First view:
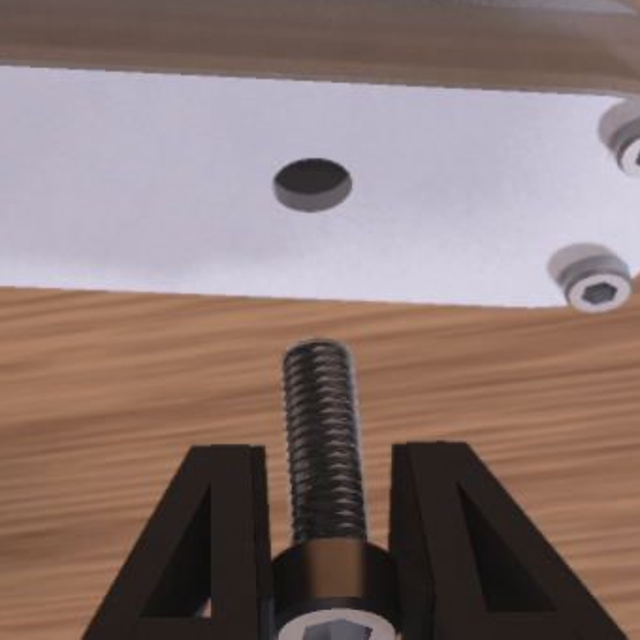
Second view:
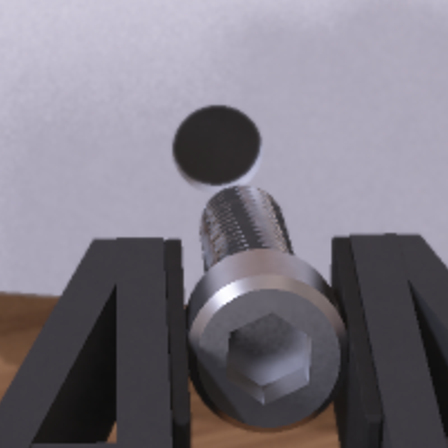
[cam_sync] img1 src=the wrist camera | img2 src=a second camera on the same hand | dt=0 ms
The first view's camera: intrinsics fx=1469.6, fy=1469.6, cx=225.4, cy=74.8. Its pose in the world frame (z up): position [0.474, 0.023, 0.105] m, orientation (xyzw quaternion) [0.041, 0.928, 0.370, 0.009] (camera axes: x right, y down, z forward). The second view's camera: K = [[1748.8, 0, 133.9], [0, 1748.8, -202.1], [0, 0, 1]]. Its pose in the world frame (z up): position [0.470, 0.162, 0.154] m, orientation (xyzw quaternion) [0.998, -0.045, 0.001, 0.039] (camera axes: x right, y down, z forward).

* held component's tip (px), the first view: (316, 357)
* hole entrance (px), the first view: (312, 185)
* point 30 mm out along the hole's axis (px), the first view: (334, 480)
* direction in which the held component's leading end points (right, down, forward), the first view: [-0.01, -0.69, 0.73]
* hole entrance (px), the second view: (217, 149)
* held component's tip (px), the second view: (241, 224)
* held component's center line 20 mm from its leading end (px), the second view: (263, 334)
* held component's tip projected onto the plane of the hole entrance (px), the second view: (225, 149)
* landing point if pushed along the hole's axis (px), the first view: (304, 185)
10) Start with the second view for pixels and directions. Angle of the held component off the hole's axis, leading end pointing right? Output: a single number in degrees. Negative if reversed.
0
